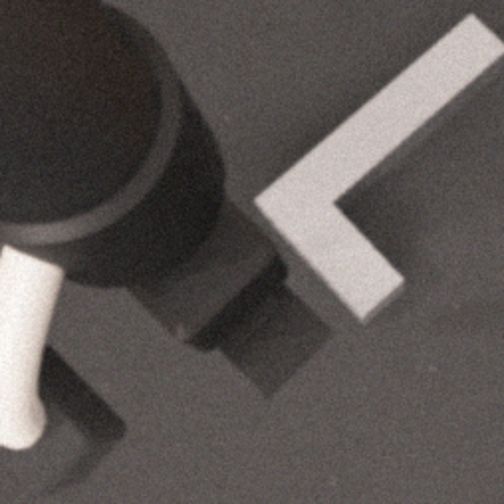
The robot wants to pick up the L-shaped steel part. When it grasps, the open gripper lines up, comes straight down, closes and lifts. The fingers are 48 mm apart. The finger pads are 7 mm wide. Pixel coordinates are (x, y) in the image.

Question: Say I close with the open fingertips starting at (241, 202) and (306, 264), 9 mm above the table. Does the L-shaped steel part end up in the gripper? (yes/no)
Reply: no
